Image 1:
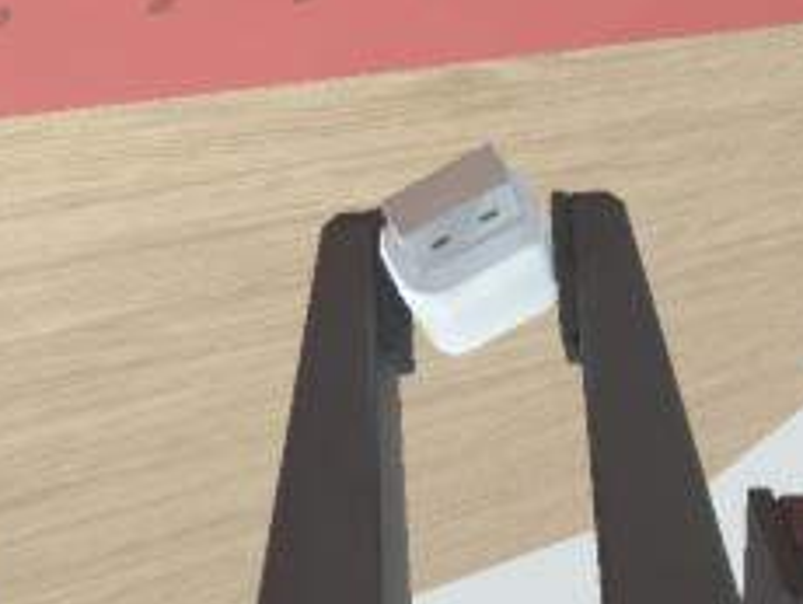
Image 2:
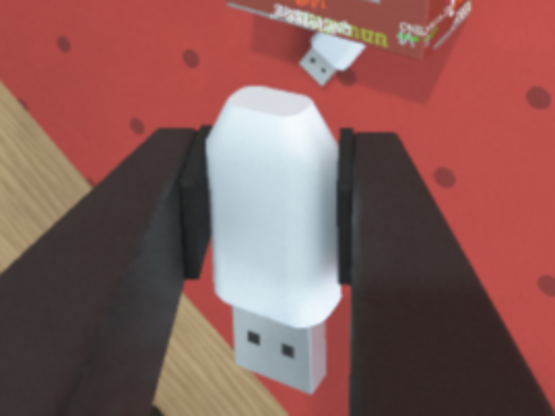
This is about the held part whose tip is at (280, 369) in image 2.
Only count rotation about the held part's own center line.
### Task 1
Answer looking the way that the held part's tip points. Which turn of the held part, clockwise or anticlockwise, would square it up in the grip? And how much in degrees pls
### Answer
25 degrees anticlockwise

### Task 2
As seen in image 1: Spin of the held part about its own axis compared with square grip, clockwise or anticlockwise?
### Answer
anticlockwise

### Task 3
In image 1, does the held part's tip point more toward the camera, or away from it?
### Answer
toward

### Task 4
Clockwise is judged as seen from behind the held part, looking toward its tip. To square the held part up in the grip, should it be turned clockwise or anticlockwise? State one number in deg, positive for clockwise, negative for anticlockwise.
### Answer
-25
